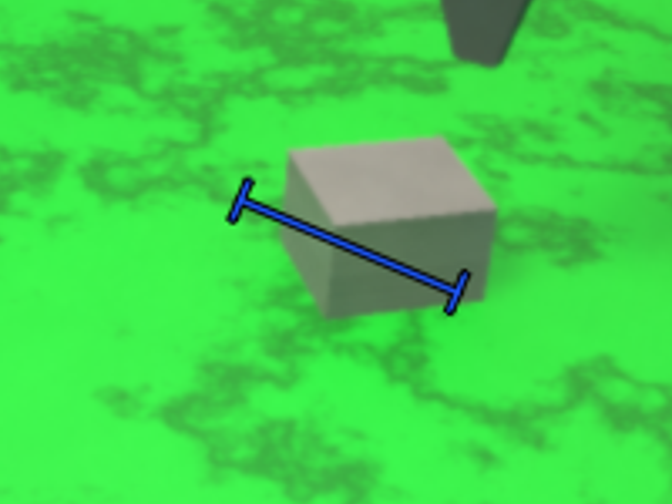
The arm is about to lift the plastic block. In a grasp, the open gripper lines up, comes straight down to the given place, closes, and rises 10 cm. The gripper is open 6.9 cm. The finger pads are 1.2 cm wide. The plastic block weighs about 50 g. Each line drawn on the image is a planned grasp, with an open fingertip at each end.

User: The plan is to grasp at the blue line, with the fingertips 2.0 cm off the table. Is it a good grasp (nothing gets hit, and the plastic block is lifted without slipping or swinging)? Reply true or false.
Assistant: false
